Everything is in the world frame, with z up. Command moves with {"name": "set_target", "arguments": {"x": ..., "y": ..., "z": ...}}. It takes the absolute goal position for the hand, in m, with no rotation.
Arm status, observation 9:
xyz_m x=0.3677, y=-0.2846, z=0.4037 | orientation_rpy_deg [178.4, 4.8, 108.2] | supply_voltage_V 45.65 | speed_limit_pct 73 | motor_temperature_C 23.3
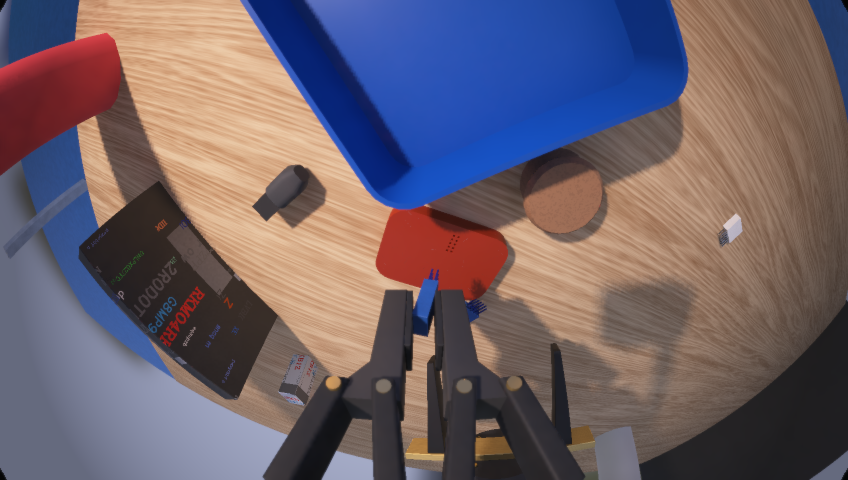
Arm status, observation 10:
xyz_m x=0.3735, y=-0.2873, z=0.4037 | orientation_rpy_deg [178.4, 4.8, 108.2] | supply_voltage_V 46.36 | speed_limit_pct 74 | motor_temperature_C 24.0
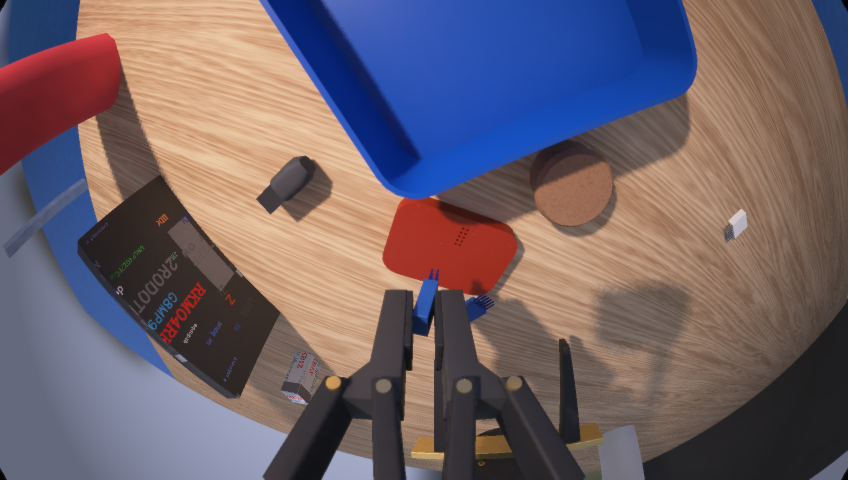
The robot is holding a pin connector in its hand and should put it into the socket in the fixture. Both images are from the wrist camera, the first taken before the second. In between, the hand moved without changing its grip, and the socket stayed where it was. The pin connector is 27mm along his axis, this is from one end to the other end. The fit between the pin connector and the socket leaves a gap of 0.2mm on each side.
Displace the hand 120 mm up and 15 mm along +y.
{"name": "set_target", "arguments": {"x": 0.3735, "y": -0.2723, "z": 0.5237}}
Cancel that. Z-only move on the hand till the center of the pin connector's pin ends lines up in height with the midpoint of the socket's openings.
{"name": "set_target", "arguments": {"x": 0.3735, "y": -0.2873, "z": 0.3751}}
